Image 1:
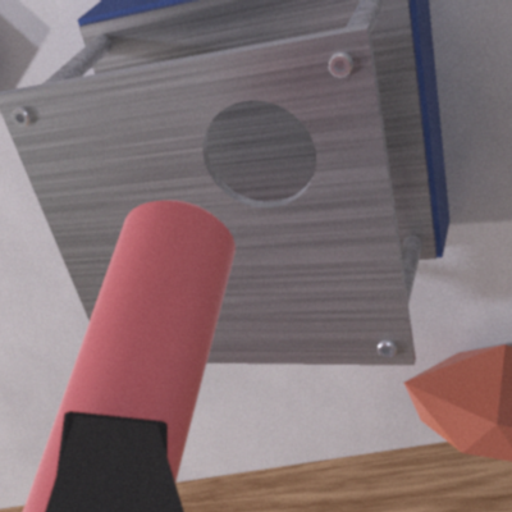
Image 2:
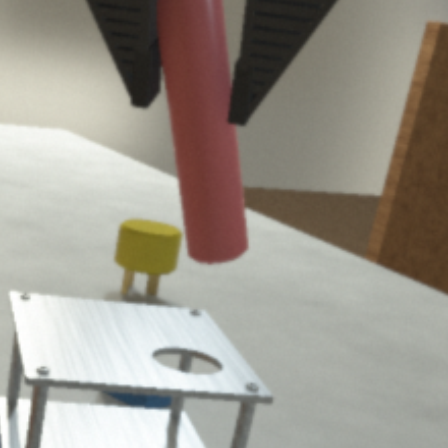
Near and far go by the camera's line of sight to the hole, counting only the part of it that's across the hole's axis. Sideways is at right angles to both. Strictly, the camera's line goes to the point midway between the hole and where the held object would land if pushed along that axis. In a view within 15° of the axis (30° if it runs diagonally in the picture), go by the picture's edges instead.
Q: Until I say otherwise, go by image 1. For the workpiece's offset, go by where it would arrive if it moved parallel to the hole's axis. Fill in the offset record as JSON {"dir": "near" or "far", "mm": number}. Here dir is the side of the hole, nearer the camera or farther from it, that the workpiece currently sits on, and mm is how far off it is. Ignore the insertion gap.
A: {"dir": "near", "mm": 1.5}

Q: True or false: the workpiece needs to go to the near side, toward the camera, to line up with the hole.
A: False

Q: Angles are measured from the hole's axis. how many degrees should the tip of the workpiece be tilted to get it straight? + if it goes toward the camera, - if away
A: -14°

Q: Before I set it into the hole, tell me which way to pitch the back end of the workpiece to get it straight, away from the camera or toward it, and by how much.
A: Toward the camera by 14°

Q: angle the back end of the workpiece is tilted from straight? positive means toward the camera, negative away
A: -14°

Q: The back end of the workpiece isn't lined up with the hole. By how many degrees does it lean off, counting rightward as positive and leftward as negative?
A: +12°

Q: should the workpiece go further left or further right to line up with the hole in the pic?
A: further right

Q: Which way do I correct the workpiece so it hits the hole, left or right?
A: right
